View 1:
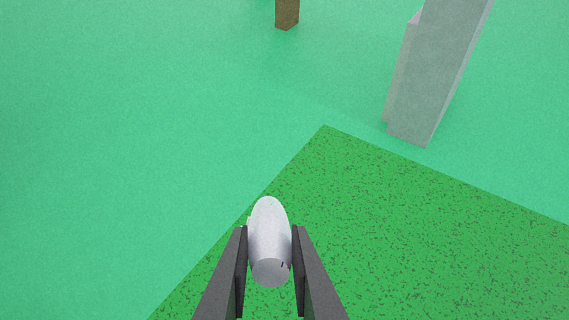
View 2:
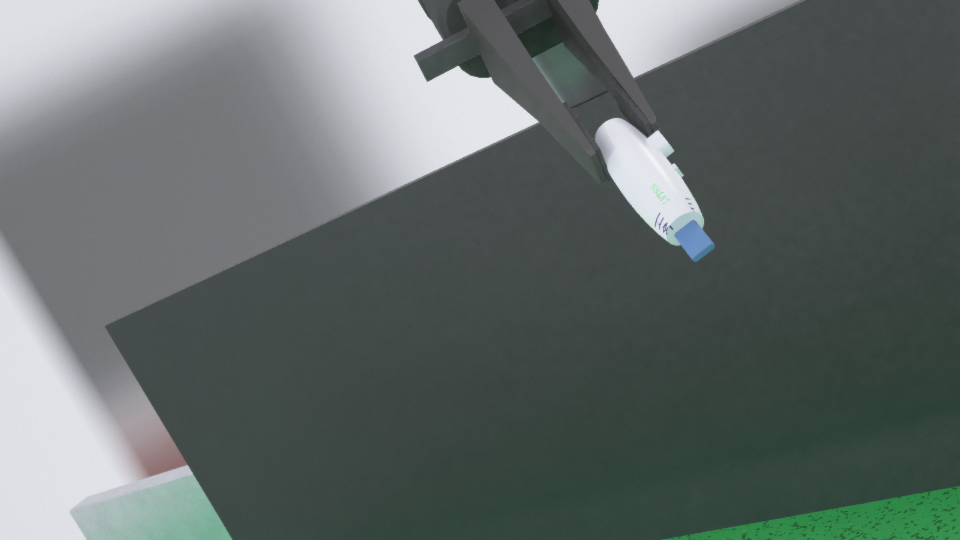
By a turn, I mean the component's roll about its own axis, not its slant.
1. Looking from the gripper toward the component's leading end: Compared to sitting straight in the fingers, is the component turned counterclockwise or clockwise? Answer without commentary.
clockwise
